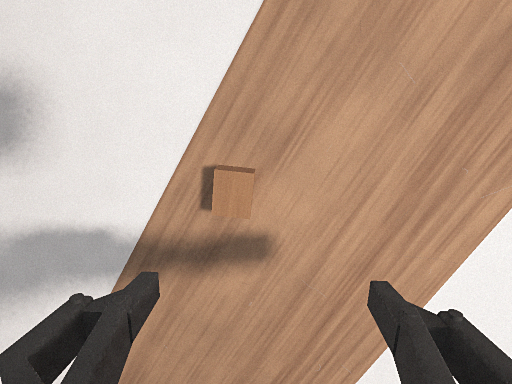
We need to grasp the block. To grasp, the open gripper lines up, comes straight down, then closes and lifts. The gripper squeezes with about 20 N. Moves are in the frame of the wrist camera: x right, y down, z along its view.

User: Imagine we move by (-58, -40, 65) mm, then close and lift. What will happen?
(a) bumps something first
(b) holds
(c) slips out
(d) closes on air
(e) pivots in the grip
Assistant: a

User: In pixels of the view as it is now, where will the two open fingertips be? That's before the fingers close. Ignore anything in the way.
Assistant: (102, 191) and (239, 196)

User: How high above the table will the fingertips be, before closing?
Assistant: 6 mm
